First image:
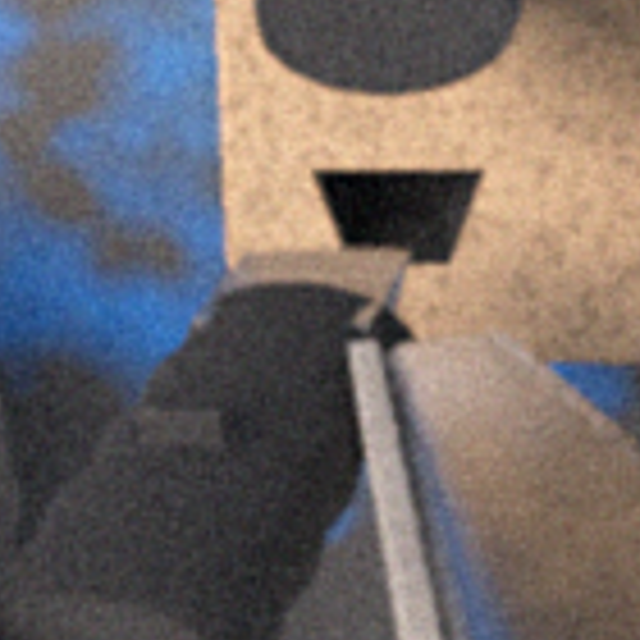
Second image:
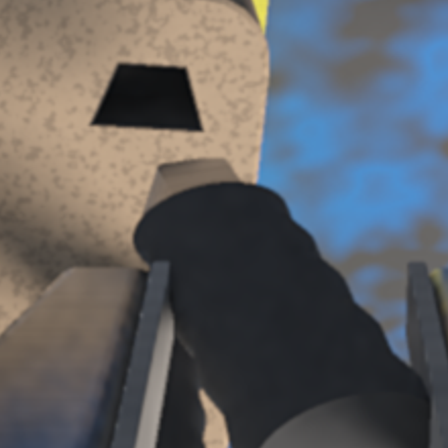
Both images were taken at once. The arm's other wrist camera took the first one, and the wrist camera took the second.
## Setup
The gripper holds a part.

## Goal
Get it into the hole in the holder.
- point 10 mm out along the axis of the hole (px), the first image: (397, 276)
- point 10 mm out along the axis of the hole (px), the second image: (150, 131)
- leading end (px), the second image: (183, 180)
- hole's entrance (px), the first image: (398, 217)
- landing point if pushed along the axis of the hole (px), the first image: (352, 186)
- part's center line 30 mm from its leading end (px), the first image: (189, 524)
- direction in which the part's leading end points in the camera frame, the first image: [0.34, -0.26, 0.90]
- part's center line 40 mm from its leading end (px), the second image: (335, 424)
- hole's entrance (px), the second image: (149, 96)
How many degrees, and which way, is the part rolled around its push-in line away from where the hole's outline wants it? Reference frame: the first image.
6° counterclockwise.
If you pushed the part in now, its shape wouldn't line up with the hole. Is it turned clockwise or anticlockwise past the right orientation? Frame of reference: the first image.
It's turned anticlockwise past it.
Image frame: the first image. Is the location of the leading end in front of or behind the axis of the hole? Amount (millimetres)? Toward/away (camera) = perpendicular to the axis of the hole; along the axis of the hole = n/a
in front, 2 mm
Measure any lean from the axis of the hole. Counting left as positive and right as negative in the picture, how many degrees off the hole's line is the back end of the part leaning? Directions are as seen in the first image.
13°
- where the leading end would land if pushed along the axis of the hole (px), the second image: (178, 120)
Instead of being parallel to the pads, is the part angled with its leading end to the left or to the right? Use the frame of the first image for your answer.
right
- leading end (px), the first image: (344, 279)
